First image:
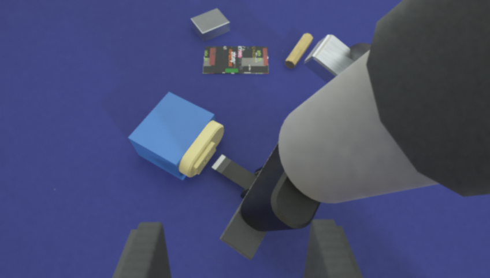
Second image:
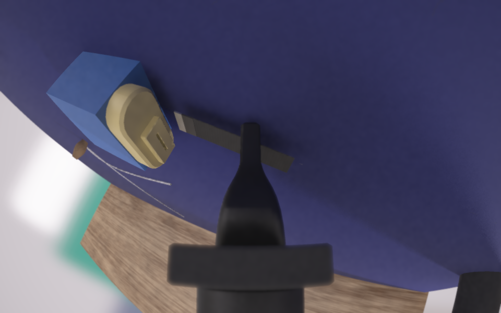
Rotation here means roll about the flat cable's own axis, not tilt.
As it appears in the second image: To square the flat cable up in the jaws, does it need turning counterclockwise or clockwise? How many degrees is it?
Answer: Counterclockwise, 1°
